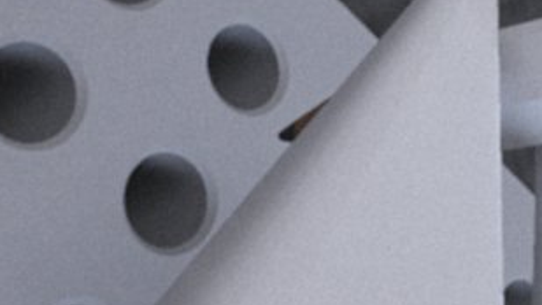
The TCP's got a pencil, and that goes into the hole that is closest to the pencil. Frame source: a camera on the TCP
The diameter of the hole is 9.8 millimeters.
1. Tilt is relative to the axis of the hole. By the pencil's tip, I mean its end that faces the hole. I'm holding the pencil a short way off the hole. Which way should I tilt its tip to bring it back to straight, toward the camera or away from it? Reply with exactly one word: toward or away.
toward
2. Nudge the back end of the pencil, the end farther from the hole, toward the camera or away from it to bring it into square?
Away from it
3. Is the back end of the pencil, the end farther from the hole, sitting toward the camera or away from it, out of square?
Toward the camera
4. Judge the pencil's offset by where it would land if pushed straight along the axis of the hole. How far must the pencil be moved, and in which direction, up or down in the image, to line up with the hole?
3.7 mm down
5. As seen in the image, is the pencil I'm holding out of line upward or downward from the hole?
upward
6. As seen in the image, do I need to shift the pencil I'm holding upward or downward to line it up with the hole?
downward
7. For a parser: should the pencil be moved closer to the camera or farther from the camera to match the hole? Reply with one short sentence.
It should be moved farther from the camera.
